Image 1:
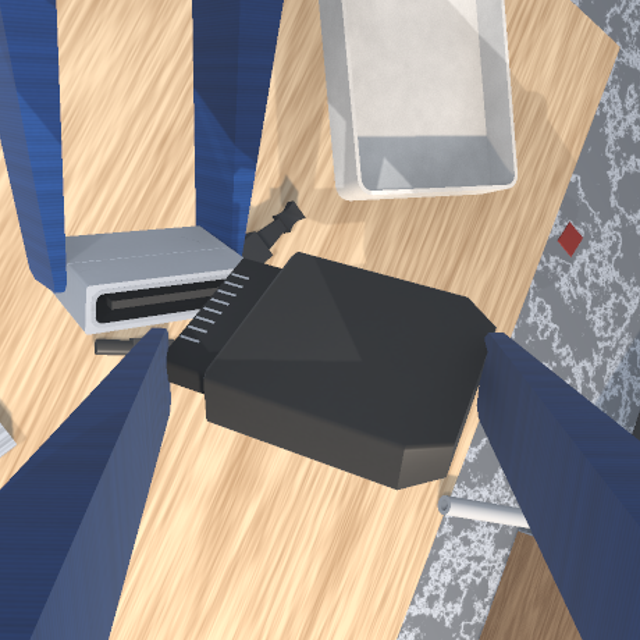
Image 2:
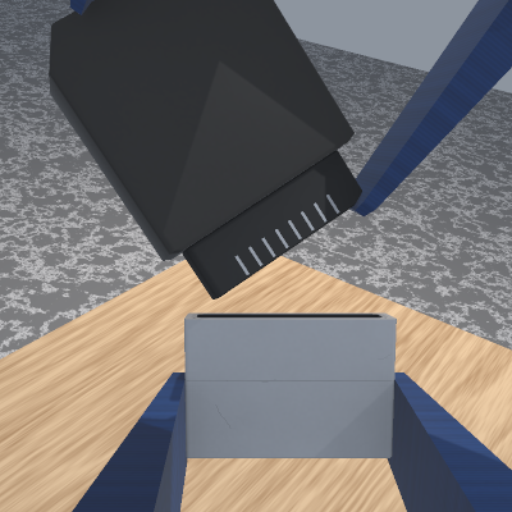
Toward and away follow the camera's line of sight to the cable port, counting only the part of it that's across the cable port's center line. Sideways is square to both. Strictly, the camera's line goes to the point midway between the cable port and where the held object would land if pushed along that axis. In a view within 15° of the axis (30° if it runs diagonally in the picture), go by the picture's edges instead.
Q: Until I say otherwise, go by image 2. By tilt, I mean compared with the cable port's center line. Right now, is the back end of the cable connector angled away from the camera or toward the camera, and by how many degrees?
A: Toward the camera, 3 degrees

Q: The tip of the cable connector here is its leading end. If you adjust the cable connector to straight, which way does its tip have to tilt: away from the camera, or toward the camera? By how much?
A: Toward the camera, 3 degrees

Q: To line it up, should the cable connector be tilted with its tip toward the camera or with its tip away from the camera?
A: Tilt it 3° with its tip toward the camera.

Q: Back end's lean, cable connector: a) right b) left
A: b

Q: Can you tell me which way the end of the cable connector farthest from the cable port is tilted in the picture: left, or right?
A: Left

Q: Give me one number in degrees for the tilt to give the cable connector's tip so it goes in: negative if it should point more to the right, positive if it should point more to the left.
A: +33°

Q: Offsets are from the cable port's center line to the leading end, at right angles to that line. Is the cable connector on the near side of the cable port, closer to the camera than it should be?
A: Yes
